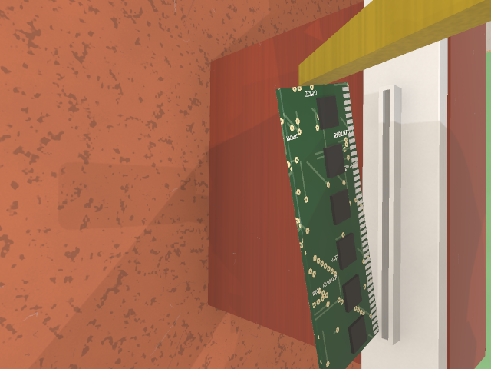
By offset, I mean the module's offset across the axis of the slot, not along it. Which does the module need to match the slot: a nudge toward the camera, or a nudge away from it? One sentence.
It needs a nudge toward the camera.

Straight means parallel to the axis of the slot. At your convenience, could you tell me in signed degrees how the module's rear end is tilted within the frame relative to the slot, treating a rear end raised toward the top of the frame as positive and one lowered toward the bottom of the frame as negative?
-14°

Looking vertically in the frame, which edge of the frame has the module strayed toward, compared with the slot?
The top edge

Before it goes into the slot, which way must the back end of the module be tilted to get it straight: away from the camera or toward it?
The back end must be tilted 2° toward the camera.
